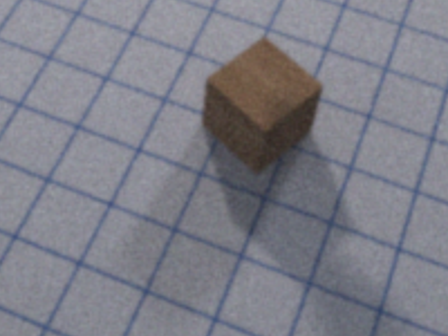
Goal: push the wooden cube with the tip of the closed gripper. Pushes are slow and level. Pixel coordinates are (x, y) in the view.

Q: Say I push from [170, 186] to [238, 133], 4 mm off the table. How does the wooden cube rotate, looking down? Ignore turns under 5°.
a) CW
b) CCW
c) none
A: c
